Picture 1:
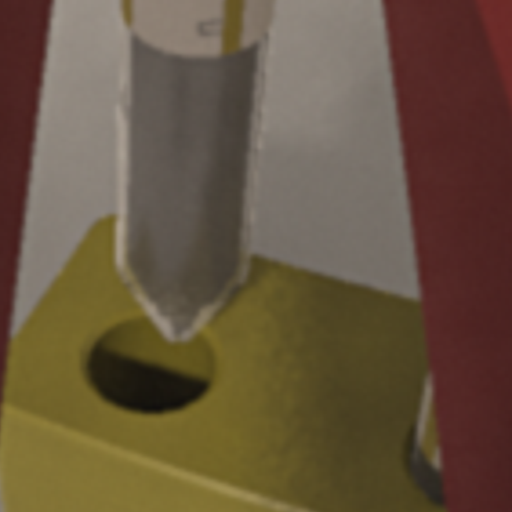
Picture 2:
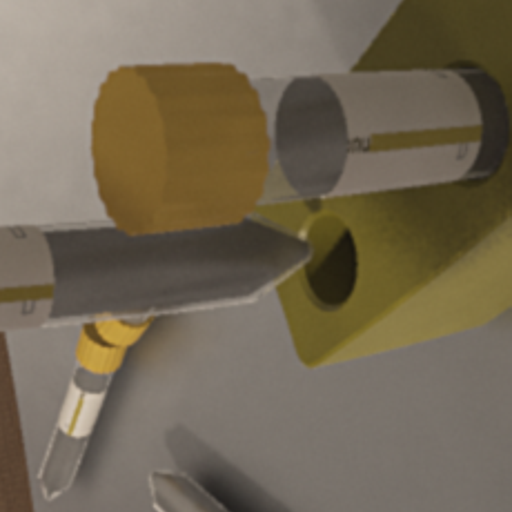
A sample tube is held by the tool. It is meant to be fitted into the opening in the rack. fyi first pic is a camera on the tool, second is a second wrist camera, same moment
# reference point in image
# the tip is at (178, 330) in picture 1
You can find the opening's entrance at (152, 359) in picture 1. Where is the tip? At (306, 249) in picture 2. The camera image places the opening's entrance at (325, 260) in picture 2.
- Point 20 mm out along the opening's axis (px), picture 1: (149, 262)
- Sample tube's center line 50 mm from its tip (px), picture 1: (195, 38)
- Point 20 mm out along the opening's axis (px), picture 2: (240, 274)
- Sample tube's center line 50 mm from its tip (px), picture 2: (59, 274)
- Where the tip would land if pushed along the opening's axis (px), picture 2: (331, 245)
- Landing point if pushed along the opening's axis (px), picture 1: (178, 358)
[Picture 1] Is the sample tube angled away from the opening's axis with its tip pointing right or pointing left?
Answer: Left
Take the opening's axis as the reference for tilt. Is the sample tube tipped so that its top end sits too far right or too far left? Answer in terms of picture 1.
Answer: right
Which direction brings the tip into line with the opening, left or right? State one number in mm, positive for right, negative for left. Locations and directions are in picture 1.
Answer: -3.4
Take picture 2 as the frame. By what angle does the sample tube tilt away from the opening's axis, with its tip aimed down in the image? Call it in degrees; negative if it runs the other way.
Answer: 1
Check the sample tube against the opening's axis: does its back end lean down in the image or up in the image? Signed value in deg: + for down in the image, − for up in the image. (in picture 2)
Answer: -1
